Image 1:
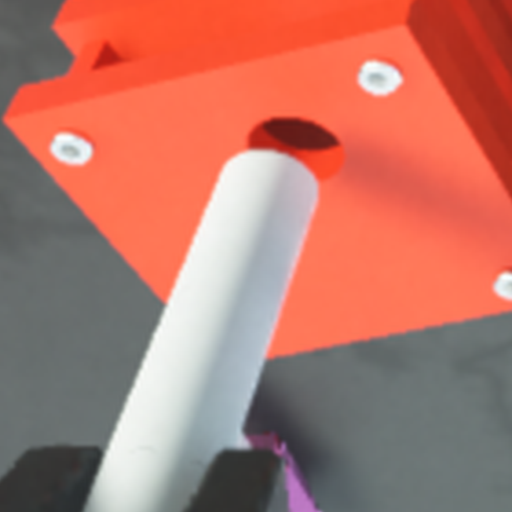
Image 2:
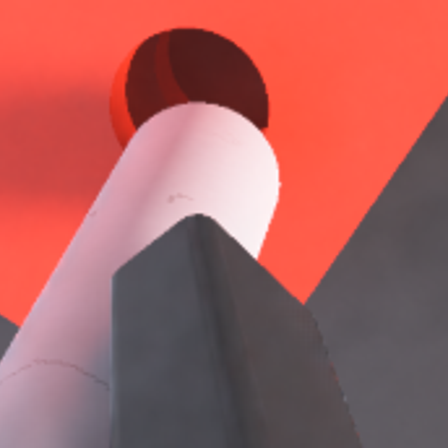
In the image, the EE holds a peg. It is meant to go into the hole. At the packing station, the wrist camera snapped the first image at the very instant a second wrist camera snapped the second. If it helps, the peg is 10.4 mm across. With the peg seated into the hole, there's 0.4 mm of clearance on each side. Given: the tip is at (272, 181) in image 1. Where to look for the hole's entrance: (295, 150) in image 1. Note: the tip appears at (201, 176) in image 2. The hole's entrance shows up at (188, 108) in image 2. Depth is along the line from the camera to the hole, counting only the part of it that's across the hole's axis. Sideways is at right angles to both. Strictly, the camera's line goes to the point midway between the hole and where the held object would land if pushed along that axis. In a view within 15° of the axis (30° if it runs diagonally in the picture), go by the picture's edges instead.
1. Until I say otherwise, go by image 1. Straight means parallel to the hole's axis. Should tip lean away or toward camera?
toward
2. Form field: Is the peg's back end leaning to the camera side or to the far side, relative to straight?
The back end leans 4° to the camera side.
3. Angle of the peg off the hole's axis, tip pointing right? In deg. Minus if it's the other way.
2
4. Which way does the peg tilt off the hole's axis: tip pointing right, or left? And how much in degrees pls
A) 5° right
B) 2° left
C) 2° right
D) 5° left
C
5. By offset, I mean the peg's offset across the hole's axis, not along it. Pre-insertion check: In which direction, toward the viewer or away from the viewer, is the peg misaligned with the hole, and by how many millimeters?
Toward the viewer, 3.4 mm
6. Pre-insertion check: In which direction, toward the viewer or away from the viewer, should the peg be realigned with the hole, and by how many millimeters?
Away from the viewer, 3.4 mm
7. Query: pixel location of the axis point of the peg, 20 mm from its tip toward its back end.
(220, 320)
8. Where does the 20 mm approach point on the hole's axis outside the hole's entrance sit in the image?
(251, 288)
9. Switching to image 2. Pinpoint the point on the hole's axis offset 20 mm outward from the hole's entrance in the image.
(127, 177)
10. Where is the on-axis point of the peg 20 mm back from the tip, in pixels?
(154, 277)
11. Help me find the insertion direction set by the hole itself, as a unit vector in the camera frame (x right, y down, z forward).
[0.25, -0.32, 0.92]
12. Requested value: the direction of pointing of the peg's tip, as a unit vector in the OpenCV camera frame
[0.20, -0.37, 0.91]
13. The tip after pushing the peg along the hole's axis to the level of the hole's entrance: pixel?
(222, 148)
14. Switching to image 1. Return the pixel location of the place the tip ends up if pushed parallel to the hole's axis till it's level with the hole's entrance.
(289, 128)
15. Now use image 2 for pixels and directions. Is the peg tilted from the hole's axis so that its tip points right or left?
Left
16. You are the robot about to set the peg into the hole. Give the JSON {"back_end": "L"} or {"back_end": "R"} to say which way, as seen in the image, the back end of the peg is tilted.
{"back_end": "R"}
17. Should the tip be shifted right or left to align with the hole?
Left
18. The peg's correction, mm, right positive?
-2.4 mm
